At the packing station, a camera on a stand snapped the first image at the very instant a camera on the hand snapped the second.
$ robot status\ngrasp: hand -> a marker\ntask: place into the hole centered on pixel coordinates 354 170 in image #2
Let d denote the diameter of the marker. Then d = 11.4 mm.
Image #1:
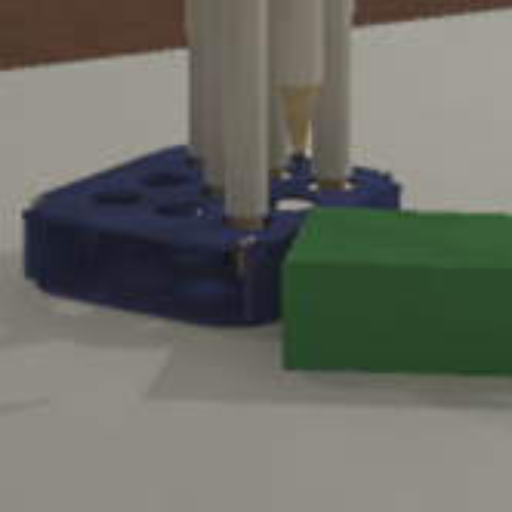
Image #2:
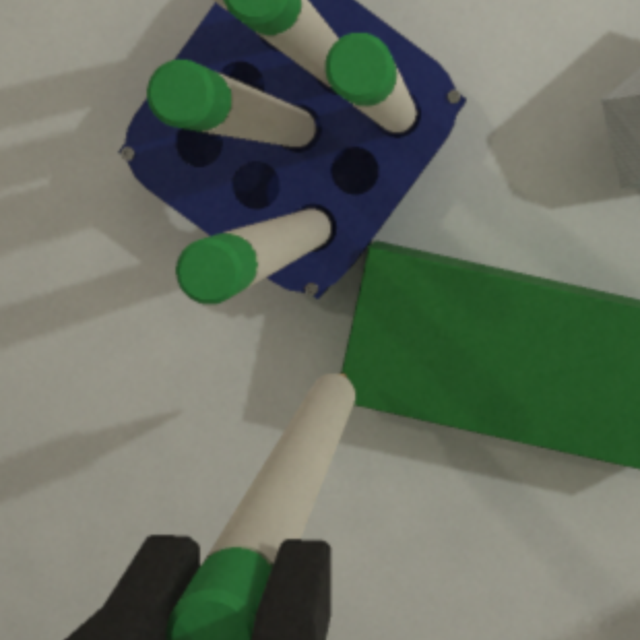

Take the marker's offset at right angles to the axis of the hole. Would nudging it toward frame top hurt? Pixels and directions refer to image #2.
No
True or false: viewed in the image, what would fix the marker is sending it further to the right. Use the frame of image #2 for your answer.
True
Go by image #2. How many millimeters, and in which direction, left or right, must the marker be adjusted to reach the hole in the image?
1.1 mm, right
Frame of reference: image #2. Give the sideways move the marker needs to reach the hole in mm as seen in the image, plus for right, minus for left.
+1.1 mm
